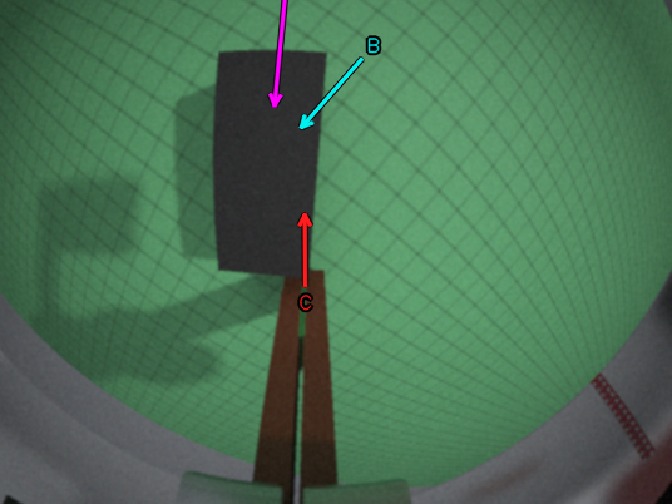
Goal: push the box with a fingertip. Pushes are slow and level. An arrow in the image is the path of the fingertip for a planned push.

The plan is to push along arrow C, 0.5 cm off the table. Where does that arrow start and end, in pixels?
From [305, 285] to [304, 214]

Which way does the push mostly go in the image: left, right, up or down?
up

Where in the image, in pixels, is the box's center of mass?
[272, 161]

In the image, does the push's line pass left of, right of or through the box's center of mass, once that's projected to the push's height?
Right of it

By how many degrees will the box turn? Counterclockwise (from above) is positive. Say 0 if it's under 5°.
7
